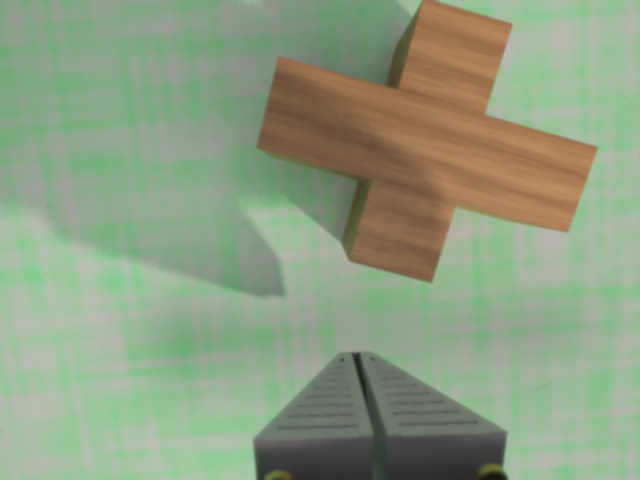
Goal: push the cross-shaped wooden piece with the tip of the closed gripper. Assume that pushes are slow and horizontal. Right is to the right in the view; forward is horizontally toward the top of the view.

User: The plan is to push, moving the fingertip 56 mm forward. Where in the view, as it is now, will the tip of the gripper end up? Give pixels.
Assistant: (356, 169)

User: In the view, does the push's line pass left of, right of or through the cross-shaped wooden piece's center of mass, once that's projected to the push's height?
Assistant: Left of it

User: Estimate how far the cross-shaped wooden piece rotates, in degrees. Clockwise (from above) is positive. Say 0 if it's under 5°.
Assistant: 21
